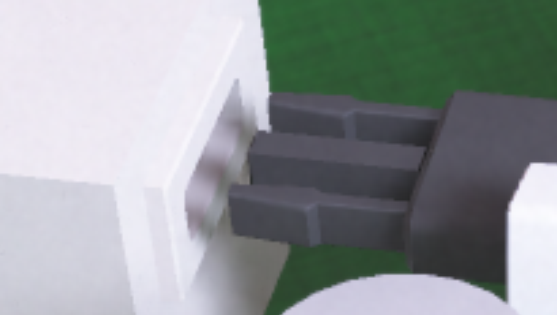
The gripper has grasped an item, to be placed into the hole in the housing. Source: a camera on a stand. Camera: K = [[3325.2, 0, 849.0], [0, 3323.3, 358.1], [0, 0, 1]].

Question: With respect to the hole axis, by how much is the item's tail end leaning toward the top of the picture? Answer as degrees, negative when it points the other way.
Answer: 0.1

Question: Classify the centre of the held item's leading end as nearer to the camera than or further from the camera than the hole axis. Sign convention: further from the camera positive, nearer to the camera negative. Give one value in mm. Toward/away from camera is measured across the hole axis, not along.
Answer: -4

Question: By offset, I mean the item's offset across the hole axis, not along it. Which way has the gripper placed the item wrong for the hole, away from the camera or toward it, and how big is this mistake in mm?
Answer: Toward the camera, 4 mm.

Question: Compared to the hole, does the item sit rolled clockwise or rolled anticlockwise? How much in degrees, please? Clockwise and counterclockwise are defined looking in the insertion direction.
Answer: 0.0°
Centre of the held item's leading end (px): [252, 162]
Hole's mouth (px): [214, 158]
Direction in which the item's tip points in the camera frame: [-0.99, -0.10, 0.08]
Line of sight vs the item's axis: 74.7°
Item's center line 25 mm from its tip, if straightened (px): [471, 185]
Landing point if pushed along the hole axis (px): [205, 157]
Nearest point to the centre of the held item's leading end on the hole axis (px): [261, 163]
